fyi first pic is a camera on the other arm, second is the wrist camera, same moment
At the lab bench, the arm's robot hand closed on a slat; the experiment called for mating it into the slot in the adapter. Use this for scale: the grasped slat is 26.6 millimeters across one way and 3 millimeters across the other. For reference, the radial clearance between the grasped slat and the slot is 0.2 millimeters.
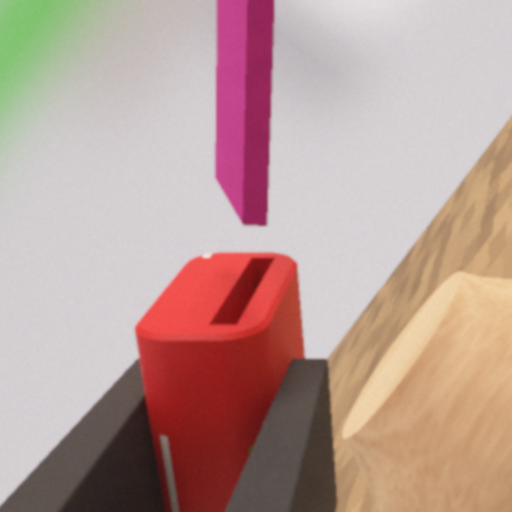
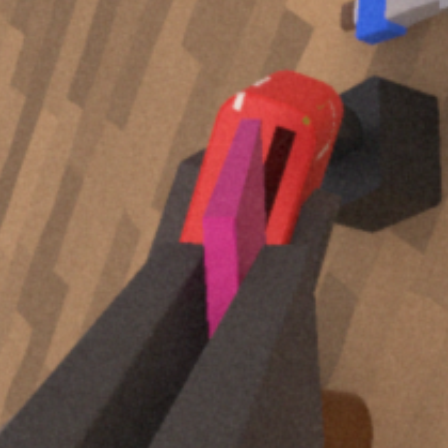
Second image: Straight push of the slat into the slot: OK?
No. Tilt the slat's tail end 7 deg left, pivoting on its tip. Turn it 19 deg clockwise, as seen from its tail end. Shift the slat 0.8 mm left and 2.2 mm down in the image. Then guide it straight in.

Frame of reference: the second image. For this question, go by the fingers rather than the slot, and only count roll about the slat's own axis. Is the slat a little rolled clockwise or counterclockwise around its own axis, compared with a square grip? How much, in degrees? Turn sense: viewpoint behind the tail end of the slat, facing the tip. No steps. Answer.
0 deg
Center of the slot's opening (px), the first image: [244, 288]
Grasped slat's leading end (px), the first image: [239, 201]
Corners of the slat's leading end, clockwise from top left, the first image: [214, 179], [236, 180], [267, 226], [242, 225]
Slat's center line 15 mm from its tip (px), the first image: [241, 79]
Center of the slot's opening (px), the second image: [262, 207]
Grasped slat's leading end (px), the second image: [255, 206]
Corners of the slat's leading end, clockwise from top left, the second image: [241, 118], [260, 118], [268, 290], [249, 290]
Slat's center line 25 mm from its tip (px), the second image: [249, 236]
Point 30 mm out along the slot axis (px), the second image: [229, 244]
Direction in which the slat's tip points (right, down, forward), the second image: [-0.14, -0.29, 0.95]
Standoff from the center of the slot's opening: 11.1 mm
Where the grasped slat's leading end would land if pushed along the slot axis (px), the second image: [266, 194]
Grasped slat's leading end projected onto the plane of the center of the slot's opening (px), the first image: [247, 282]

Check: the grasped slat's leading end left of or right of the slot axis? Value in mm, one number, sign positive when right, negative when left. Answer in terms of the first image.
0.5

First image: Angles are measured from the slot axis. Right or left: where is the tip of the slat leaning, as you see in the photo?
left

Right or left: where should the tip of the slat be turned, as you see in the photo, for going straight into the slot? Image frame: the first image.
right
